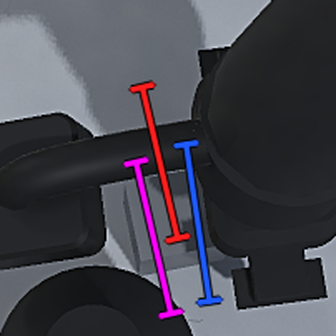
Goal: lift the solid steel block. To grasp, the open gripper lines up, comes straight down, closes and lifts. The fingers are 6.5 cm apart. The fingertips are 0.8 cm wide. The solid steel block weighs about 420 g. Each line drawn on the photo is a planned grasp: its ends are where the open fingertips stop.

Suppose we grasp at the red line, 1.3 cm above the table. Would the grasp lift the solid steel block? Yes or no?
No
